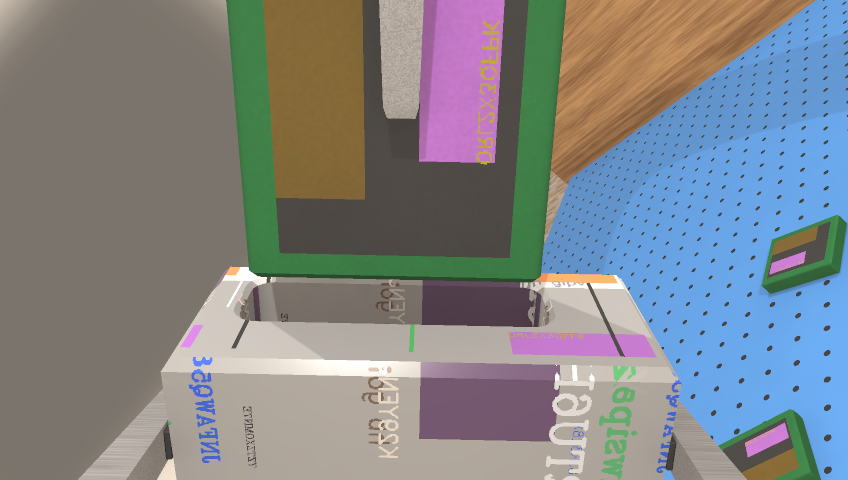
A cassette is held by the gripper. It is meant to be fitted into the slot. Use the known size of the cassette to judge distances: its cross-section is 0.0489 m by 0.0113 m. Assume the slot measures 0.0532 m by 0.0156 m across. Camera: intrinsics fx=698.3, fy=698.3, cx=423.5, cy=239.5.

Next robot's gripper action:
It's lined up and straight, so slide it straight in.
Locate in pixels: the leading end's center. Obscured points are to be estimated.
[396, 268]
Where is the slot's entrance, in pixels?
[395, 299]
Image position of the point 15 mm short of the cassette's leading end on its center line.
[396, 186]
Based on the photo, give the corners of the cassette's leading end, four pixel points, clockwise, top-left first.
[268, 255], [526, 261], [532, 282], [257, 276]
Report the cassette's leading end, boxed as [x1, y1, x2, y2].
[257, 255, 532, 282]
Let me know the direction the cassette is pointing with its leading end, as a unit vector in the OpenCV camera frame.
[-0.02, 0.92, 0.38]
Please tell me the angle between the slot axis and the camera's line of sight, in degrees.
62 degrees
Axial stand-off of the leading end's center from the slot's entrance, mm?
6.1 mm
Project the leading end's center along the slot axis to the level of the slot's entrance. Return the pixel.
[395, 299]
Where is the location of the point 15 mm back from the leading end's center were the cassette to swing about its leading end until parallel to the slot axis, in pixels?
[396, 186]
